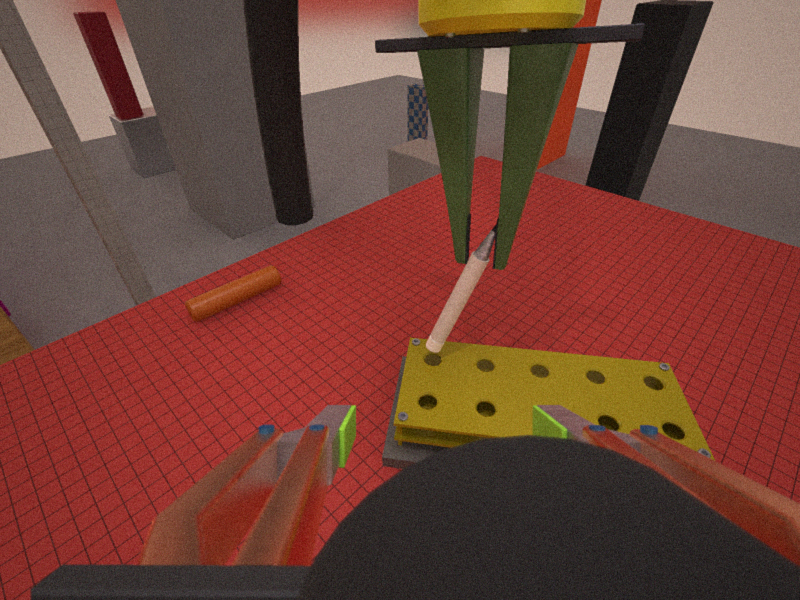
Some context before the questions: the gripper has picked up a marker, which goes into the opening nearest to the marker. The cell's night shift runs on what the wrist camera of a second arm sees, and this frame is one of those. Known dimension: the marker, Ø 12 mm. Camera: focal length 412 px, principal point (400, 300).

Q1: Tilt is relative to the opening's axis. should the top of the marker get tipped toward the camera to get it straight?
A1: yes

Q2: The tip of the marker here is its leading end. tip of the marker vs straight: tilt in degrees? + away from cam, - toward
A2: -3.7°

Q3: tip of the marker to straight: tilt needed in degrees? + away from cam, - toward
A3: +3.7°

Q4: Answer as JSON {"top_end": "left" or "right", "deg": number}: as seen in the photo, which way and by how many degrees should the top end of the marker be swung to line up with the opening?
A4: {"top_end": "left", "deg": 19.0}

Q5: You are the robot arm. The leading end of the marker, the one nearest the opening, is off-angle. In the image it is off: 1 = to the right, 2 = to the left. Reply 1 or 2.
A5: 2
